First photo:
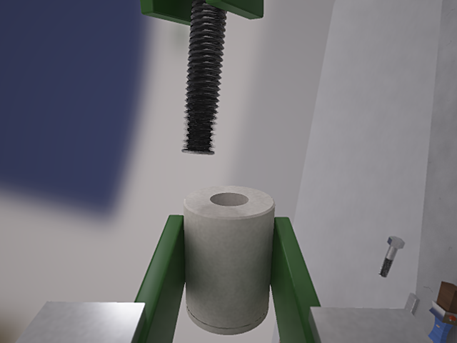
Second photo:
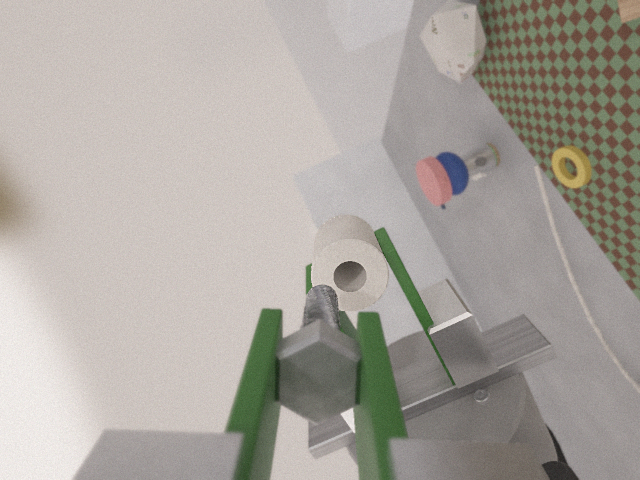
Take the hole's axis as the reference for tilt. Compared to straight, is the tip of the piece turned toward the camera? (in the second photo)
No

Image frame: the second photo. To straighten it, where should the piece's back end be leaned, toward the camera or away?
It should be leaned away from the camera.

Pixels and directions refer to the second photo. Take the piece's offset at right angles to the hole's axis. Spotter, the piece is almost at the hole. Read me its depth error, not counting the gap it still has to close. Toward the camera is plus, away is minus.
-1 mm

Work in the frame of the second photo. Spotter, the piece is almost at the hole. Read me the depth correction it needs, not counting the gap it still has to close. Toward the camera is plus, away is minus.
+1 mm

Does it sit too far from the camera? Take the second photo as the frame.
Yes.

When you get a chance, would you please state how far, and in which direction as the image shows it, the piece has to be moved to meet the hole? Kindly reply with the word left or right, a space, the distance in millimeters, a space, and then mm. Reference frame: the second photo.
right 8 mm

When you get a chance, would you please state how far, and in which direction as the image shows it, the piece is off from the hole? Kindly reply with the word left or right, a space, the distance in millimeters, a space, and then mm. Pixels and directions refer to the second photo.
left 8 mm
